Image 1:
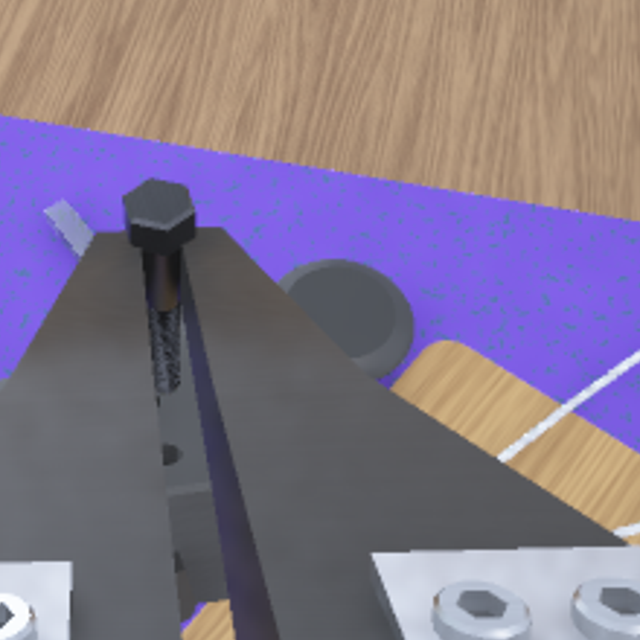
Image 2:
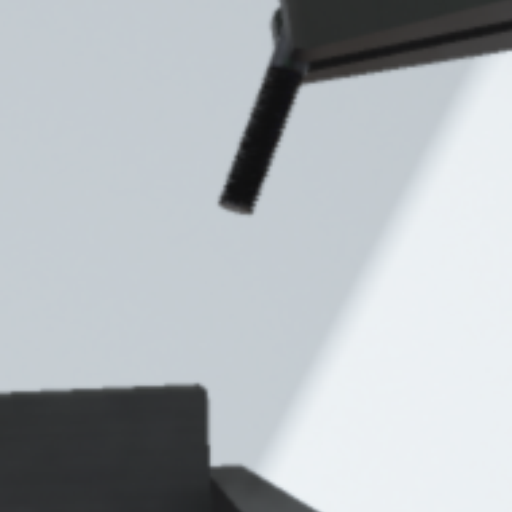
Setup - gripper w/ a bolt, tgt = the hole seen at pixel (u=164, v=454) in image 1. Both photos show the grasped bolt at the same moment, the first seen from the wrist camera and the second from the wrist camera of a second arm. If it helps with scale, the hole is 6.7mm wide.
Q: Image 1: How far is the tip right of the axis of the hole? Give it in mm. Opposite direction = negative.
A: 0.2
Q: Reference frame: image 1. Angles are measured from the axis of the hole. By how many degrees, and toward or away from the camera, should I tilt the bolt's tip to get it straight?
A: 22 degrees, toward the camera.
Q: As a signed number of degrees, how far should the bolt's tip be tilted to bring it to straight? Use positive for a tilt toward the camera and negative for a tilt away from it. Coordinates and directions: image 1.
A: +22°
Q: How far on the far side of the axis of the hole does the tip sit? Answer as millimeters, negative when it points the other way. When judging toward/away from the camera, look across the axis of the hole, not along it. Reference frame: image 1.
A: -17.4
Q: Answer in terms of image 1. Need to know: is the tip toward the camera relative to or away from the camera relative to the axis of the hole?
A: Toward
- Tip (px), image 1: (162, 381)
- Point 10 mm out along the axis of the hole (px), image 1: (162, 410)
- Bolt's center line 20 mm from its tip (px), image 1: (161, 304)
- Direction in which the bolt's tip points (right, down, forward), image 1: [0.08, 0.70, 0.71]
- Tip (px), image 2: (234, 209)
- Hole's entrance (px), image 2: (128, 387)
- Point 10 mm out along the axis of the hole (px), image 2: (126, 325)
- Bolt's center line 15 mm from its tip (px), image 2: (269, 116)
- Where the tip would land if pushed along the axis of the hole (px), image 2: (239, 382)
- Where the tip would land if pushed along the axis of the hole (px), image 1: (167, 513)
